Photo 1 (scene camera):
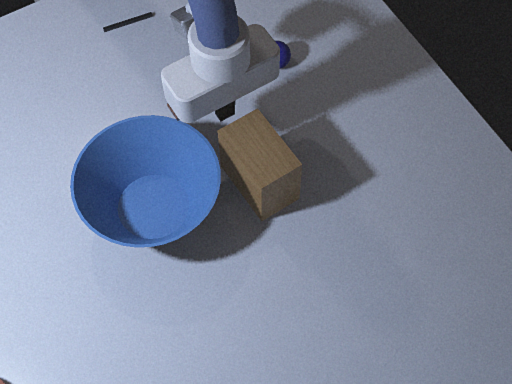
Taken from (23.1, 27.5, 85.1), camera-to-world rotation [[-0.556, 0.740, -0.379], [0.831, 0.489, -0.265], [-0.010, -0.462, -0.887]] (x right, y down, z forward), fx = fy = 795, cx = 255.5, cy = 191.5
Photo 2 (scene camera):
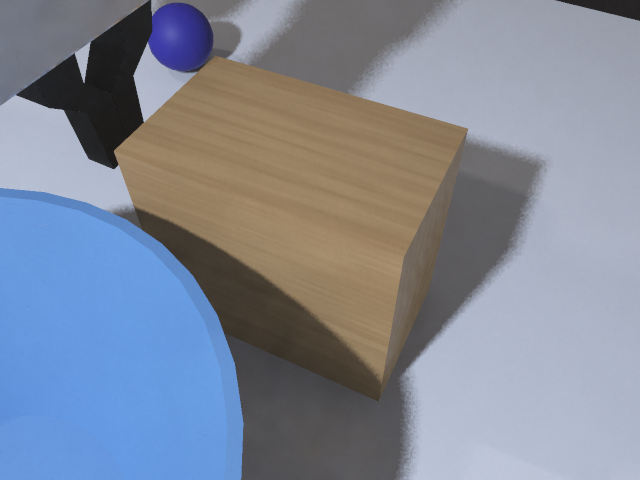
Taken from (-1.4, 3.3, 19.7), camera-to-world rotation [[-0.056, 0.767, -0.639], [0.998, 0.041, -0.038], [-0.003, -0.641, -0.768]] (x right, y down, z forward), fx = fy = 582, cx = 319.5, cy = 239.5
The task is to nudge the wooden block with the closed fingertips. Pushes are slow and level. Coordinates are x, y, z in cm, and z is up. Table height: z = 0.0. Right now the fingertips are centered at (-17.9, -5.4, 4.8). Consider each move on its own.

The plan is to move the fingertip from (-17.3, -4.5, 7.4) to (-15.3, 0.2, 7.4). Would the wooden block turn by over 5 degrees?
No.

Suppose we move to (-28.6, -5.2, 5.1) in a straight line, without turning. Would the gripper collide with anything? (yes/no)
no

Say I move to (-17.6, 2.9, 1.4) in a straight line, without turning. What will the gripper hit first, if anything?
The wooden block

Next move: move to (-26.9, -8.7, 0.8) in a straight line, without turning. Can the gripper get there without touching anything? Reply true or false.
true

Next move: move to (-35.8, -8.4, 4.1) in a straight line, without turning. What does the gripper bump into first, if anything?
Nothing
